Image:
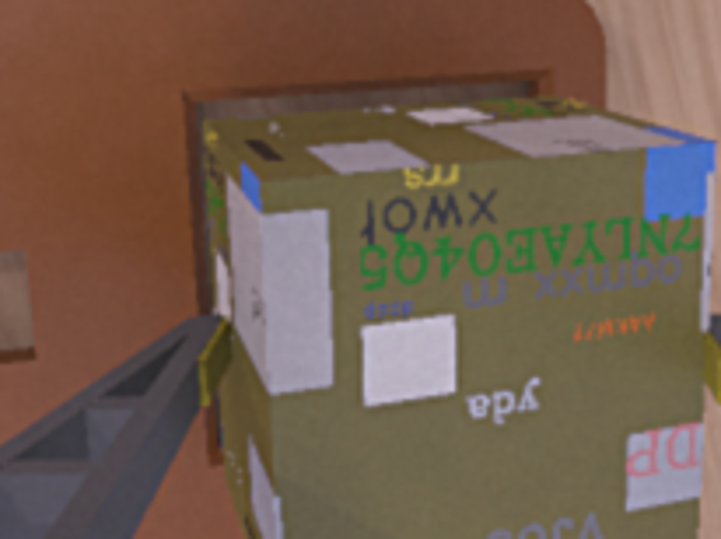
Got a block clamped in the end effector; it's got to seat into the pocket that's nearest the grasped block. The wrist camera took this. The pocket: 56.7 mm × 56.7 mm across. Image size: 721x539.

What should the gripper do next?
Move the block 1 mm right and 1 mm up in the image. Then guide it straight in.

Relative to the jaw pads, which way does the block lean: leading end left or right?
left
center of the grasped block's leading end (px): (392,283)
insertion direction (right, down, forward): [-0.30, -0.19, 0.93]
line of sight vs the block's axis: 25 deg
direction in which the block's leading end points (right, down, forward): [-0.31, -0.20, 0.93]
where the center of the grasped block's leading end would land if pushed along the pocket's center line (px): (379,271)
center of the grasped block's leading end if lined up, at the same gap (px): (396,277)
